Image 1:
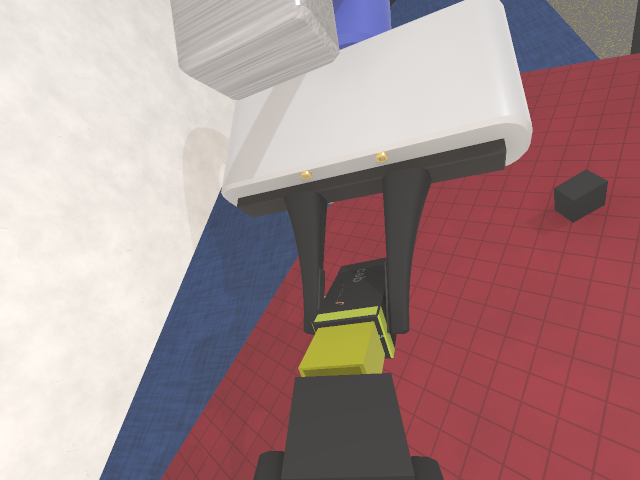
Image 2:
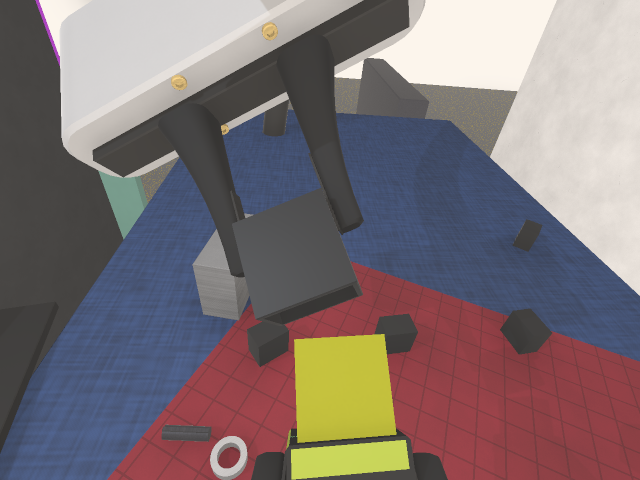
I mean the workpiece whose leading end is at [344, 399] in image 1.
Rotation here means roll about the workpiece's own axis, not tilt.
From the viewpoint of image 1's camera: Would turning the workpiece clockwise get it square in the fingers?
yes
